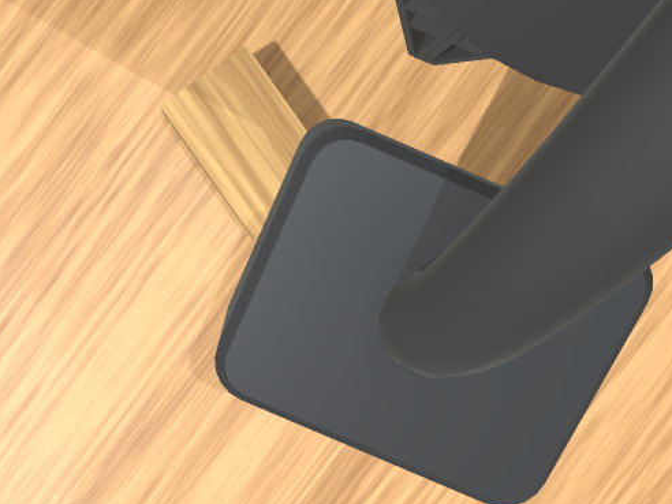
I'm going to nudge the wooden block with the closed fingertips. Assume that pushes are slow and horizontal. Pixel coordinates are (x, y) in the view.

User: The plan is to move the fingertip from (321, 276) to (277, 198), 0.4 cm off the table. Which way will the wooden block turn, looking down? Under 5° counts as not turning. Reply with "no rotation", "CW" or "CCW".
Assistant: no rotation
